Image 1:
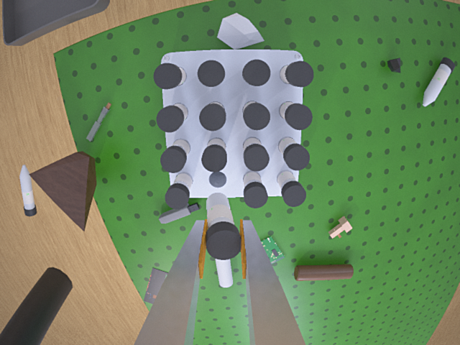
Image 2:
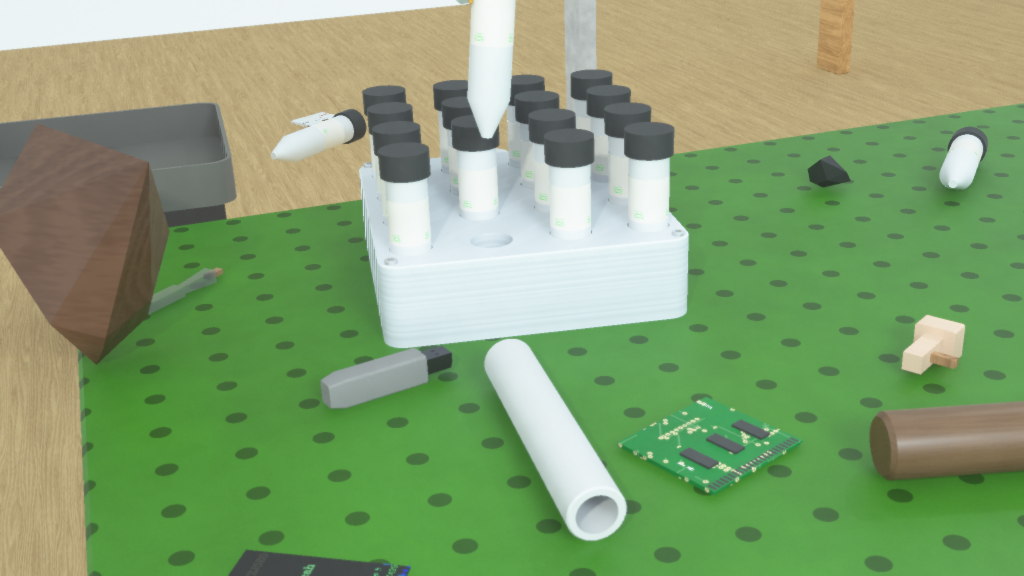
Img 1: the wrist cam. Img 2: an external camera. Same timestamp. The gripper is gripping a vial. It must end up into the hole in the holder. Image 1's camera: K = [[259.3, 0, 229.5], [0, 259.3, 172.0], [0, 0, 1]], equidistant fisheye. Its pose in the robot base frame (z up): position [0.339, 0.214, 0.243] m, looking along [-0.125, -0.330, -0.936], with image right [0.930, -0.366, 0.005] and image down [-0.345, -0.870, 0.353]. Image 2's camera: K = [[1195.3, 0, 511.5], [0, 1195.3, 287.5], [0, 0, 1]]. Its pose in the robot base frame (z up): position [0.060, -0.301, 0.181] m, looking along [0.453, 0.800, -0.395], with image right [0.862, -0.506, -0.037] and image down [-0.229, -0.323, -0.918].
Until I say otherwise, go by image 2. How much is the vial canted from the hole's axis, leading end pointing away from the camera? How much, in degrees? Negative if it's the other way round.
-4
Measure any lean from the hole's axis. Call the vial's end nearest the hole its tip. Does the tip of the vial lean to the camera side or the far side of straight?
It leans to the camera side, by 4°.
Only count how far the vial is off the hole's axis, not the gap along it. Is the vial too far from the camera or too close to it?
Too far from the camera, by 4 mm.
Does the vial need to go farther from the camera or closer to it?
Closer to the camera, by 4 mm.
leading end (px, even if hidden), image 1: (216, 195)
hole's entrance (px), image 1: (217, 179)
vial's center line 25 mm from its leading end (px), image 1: (218, 207)
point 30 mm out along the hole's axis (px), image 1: (216, 191)
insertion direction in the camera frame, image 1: [-0.01, -0.35, 0.94]
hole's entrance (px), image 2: (491, 240)
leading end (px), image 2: (486, 137)
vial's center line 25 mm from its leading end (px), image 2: (489, 77)
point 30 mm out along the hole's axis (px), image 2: (488, 173)
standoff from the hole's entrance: 45 mm
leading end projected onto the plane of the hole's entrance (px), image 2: (491, 236)
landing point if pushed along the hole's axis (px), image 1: (218, 176)
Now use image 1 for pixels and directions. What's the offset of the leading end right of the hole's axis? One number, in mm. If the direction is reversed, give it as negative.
0
